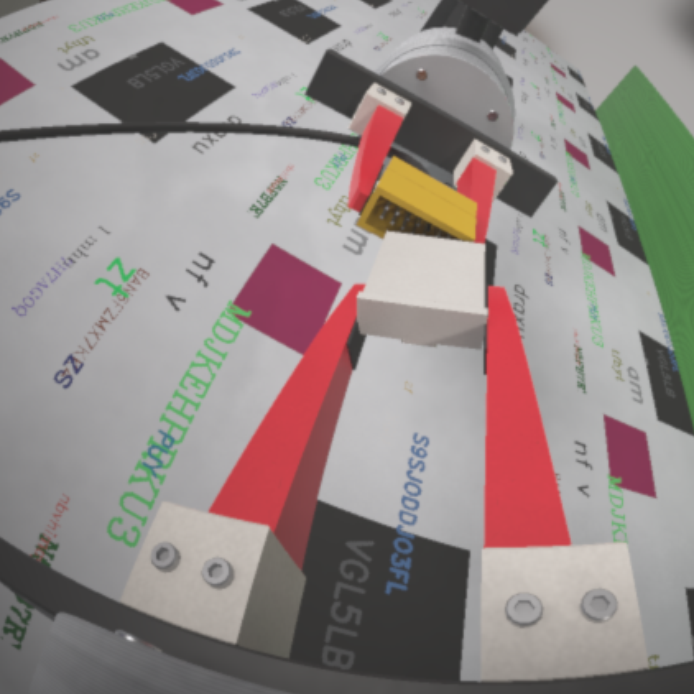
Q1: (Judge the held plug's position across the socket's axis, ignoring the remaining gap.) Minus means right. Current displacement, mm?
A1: -5.9 mm

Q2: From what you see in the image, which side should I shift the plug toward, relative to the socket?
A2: The left

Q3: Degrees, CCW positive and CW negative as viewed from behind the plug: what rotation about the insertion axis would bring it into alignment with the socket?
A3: -24°

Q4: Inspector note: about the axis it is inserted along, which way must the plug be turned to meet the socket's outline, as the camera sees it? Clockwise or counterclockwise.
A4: clockwise

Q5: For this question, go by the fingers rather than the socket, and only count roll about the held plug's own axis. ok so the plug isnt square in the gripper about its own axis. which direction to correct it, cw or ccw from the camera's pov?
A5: ccw

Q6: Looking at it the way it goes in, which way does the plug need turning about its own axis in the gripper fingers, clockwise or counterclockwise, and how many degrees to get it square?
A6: 8° counterclockwise

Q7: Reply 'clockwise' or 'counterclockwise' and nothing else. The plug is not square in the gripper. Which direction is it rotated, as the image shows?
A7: clockwise

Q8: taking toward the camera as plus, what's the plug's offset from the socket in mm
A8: -1.8 mm
